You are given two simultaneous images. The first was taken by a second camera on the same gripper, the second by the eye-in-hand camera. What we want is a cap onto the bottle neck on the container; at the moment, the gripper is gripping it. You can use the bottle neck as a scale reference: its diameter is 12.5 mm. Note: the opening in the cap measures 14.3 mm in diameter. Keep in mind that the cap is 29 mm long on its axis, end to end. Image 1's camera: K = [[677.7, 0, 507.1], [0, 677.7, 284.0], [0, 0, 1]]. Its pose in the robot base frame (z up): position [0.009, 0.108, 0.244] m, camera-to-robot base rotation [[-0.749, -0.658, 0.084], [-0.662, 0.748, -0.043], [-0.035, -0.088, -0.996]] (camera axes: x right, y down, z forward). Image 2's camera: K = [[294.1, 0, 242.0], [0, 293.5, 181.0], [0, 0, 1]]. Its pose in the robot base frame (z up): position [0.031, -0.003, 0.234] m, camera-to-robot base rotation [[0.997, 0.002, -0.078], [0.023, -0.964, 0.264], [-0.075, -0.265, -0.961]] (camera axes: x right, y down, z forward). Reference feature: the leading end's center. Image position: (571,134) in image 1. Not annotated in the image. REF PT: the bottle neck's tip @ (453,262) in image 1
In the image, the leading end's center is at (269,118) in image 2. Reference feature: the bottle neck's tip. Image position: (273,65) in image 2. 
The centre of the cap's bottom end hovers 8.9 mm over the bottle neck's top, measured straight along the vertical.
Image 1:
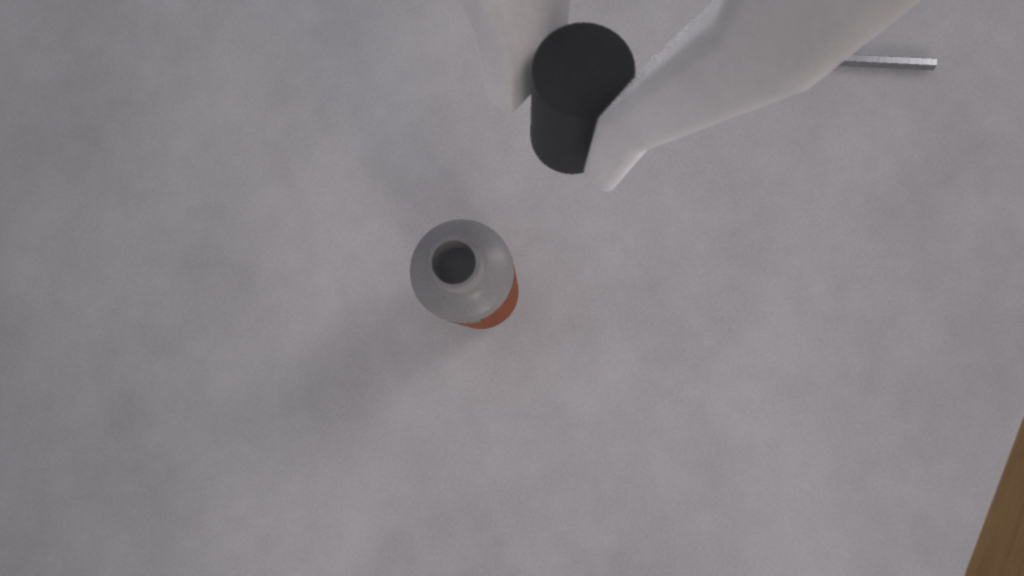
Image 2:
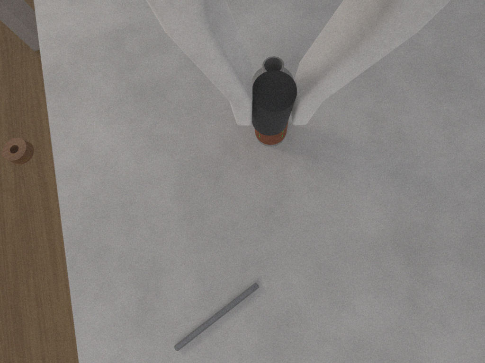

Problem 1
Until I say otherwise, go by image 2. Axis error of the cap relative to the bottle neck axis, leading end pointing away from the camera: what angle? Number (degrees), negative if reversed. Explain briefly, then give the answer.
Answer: If it were straight, the cap would be seen about 27° from end-on
It's seen about 23° from end-on
Its upper end leans 27 - 23 = 4° closer to the camera, so its leading end points farther from the camera
=> +4

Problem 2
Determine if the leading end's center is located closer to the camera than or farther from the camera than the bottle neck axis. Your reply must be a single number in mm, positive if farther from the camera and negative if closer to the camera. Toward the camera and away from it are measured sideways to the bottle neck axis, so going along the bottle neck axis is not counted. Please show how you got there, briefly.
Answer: Leading end at (269,118), bottle neck at (273,65)
Gap along the axis ≈ 8.9 mm
Pushed straight on, it lands at (269,126)
Its miss has a component of 61.2 px closer to the camera
Scale that way ≈ 1.6 px/mm
Offset = 61.2 / 1.6 = 38.2 mm
=> -38.2

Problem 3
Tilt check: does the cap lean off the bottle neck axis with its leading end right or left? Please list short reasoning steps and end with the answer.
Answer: Leading end at (269,118)
20 mm back along its center line: (272,100)
If it were straight, that would be at (270,97)
The difference has a component of 2.6 px right
At about 2.28 px/mm, that's 2.6 / 2.28 = 1.1 mm
Its upper end leans asin(1.1 / 20) = 3° that way, so its leading end points left
=> left
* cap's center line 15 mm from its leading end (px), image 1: (577,104)
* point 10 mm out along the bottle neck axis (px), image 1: (448,256)
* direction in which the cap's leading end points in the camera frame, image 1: [0.02, 0.18, 0.98]
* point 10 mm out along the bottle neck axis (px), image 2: (273,53)
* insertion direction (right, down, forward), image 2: [0.07, 0.26, 0.96]
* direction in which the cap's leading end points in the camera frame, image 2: [0.02, 0.18, 0.98]
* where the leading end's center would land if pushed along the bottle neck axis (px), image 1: (569,146)

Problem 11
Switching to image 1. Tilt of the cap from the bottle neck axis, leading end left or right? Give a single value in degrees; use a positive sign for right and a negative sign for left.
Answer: -1
